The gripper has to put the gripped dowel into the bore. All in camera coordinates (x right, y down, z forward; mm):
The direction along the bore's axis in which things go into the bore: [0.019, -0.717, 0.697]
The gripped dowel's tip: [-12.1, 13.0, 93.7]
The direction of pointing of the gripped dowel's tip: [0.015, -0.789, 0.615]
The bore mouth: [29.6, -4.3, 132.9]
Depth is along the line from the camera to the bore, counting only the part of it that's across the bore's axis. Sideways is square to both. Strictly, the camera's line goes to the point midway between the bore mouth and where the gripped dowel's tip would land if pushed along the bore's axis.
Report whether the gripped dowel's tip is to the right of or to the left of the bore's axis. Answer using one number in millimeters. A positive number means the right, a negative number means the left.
-39.4

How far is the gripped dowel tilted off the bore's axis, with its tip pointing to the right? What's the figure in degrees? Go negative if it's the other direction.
0

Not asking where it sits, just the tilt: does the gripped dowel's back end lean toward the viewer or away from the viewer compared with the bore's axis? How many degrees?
6° away

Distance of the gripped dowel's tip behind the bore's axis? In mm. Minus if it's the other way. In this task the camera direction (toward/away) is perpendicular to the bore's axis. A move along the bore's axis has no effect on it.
-19.6
